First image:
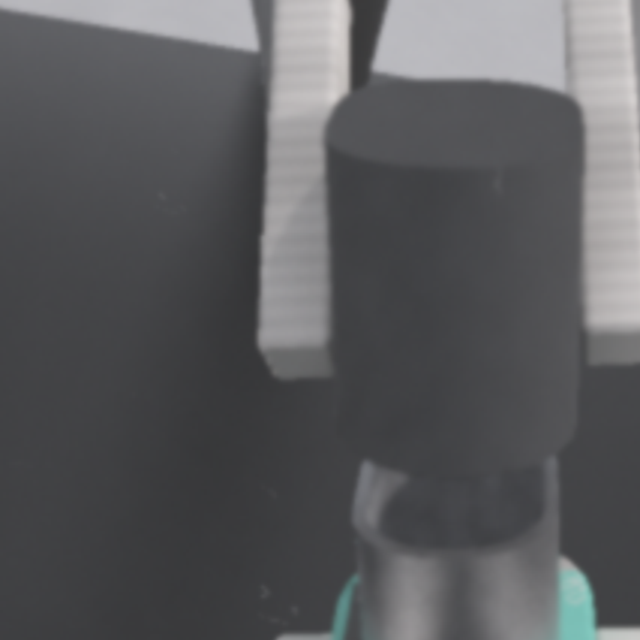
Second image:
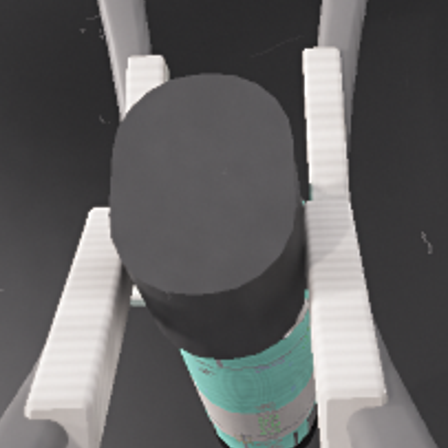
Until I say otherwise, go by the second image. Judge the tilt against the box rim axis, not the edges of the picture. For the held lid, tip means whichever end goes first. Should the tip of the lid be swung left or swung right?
It should be swung left.
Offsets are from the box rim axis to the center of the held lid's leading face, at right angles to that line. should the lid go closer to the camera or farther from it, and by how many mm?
farther from the camera, 6.6 mm
